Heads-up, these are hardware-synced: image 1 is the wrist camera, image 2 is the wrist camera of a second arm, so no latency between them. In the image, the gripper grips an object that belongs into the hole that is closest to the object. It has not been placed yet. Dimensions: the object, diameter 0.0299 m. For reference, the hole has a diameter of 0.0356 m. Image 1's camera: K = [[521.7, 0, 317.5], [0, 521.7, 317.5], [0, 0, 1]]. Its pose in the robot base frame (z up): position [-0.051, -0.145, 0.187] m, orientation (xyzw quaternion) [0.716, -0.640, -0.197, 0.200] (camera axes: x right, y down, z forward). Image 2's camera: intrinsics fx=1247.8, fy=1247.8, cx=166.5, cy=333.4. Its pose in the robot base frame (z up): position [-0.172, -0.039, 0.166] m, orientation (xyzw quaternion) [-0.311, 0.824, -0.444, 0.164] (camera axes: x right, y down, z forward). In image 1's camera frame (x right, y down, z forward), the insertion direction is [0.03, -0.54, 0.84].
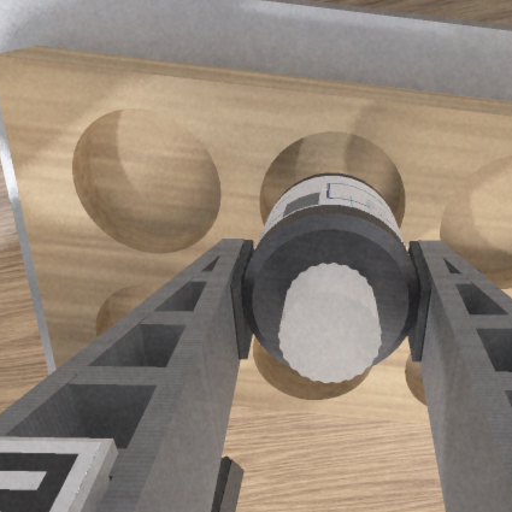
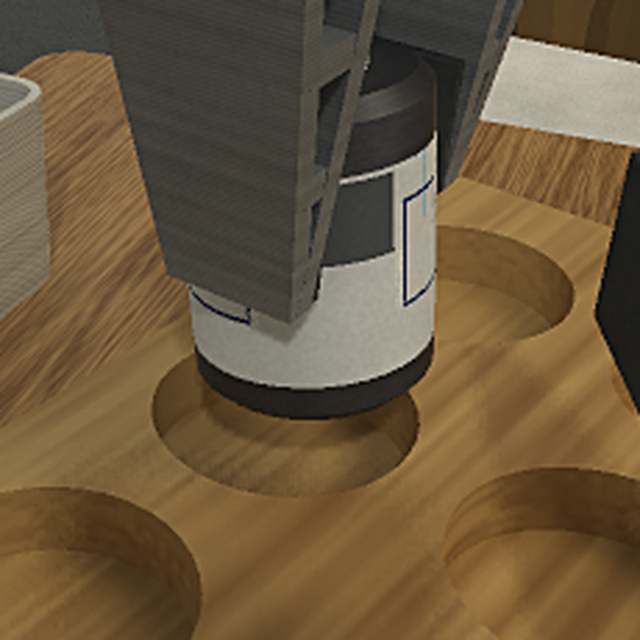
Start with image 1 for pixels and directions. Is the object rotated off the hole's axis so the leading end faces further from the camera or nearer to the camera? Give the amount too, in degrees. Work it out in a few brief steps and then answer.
Leading end at [331, 236]
50 mm back along its center line: [329, 335]
If it were straight, that would be at [329, 369]
The difference has a component of 32.7 px nearer to the camera
At about 5.37 px/mm, that's 32.7 / 5.37 = 6.1 mm
Its back end leans asin(6.1 / 50) = 7° that way, so its leading end points further from the camera
Answer: further, 7 degrees
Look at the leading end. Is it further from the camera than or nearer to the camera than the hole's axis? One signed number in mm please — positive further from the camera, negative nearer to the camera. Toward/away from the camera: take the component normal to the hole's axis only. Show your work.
Image 1: leading end at [331, 236], hole at [332, 206]
Image 2: leading end at [313, 364], hole at [284, 409]
Let g be the gap along the axis, d the offset away from image 1's camera, and s the offset to the right in image 1
s ≈ -0.2 mm
In image 1 it looks 6.8 mm out along the axis: 0.35 g + 0.94 d = 6.8
In image 2 it looks 6.1 mm out along the axis: 0.8 g - 0.28 d + 0.53 s = 6.1
Solving: g = 9.1 mm, d = 3.8 mm
Answer: 3.8
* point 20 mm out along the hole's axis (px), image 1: [331, 240]
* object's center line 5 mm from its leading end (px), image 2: [312, 330]
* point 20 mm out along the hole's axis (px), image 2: [293, 280]
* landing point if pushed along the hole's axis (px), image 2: [309, 420]
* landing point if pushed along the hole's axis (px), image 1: [331, 221]
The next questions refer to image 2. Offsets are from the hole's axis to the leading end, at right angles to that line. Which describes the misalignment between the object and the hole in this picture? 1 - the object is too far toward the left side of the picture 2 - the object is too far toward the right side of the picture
2
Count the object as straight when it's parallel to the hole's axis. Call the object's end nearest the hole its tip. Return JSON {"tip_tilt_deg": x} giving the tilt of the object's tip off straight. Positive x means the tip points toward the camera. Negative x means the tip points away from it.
{"tip_tilt_deg": 3}
